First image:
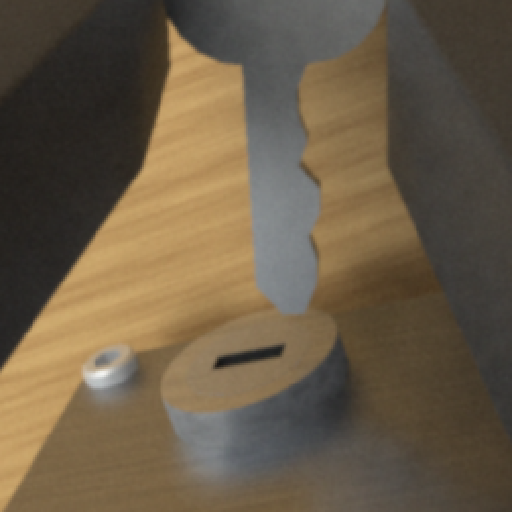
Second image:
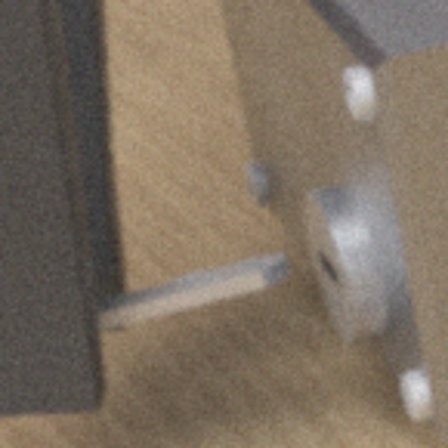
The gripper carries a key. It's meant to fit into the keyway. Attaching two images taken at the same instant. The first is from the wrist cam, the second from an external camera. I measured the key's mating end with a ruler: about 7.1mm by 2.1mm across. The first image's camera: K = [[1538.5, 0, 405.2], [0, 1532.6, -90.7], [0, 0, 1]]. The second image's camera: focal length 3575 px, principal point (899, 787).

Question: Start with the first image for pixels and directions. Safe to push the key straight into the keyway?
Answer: No. Tilt the key's tail end 15° left, pivoting on its tip. Roll it 8° clockwise, as seen from its tail end. Move the key 6 mm left and 2 mm farther from the camera. Then guide it straight in.
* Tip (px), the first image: (294, 309)
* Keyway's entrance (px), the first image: (248, 356)
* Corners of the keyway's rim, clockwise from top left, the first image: (217, 356), (286, 343), (281, 357), (211, 370)
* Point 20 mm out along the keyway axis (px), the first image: (185, 179)
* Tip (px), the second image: (287, 263)
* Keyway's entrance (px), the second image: (329, 268)
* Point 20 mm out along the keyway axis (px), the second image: (168, 311)
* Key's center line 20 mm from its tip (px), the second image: (126, 306)
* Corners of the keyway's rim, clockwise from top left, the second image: (318, 247), (336, 270), (339, 288), (322, 265)
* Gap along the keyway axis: 4 mm
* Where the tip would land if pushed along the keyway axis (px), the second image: (316, 256)
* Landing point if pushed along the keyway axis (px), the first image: (305, 342)

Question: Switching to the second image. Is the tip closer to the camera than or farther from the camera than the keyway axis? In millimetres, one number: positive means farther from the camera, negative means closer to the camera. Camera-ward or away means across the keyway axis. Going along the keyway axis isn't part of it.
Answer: 6

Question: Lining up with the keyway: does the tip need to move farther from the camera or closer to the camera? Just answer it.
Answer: Closer
